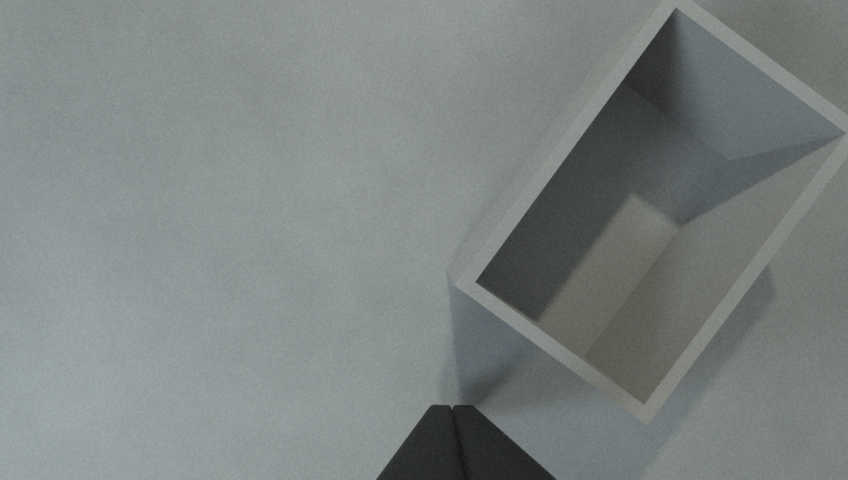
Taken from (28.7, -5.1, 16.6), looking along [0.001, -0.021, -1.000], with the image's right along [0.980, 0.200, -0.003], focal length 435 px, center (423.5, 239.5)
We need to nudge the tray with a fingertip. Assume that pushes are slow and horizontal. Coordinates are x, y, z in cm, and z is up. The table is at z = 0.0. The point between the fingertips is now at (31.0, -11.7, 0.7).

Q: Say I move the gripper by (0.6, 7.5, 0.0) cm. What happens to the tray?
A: It slides, and turns clockwise by about 20° (seen from above).

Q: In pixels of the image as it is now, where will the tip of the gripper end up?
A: (508, 222)

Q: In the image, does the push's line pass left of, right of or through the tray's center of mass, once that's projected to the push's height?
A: Left of it
